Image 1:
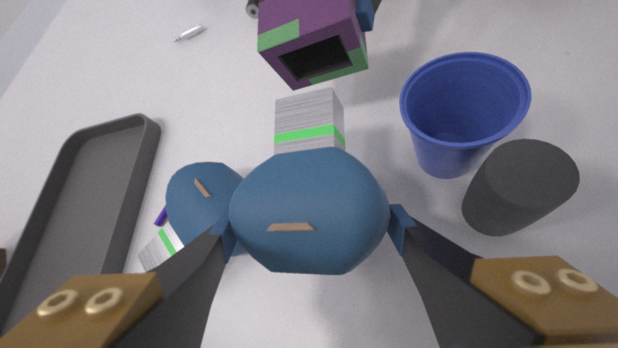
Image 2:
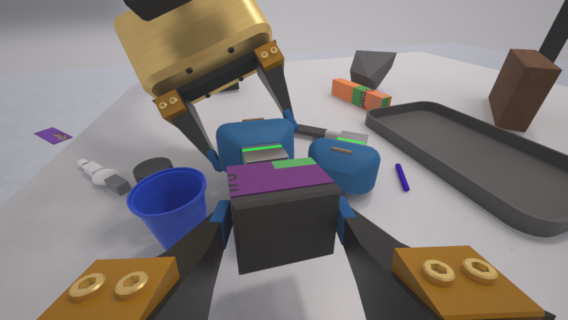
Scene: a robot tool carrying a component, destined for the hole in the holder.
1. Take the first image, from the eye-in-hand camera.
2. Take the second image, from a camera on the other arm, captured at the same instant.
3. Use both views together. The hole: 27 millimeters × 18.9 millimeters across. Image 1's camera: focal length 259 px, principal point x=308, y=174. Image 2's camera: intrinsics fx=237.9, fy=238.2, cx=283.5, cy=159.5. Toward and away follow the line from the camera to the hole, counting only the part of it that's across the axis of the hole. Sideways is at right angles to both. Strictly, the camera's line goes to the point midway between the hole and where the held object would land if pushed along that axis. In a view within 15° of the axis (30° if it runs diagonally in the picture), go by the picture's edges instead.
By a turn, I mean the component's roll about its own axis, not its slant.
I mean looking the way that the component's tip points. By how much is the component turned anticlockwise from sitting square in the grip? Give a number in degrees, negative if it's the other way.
22
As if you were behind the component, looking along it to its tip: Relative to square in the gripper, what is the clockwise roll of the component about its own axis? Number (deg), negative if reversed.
-22
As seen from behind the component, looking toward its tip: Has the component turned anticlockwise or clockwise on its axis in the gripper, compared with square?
anticlockwise
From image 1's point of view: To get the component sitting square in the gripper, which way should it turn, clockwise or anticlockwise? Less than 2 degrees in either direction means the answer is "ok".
clockwise
